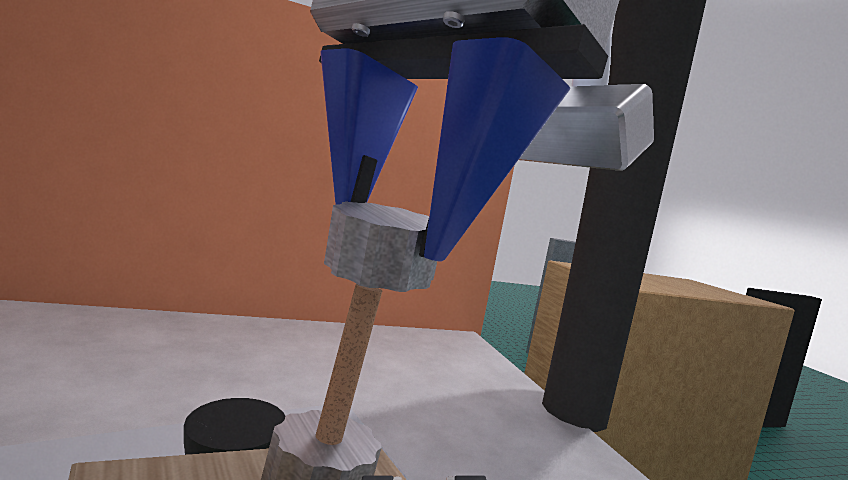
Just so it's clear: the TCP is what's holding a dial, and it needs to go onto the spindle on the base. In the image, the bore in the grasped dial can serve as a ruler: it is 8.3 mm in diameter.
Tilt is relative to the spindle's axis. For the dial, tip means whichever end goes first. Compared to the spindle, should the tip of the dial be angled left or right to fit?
Left.

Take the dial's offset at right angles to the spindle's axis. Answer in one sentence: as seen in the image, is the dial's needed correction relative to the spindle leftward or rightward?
Its needed correction is leftward.

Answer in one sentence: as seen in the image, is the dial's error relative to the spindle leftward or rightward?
Its error is rightward.

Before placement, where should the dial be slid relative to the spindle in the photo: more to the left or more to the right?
It should be slid more to the left.

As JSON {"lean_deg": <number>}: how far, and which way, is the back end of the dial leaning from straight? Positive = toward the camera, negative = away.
{"lean_deg": 9}

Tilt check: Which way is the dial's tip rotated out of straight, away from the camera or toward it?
The tip is rotated 9° away from the camera.
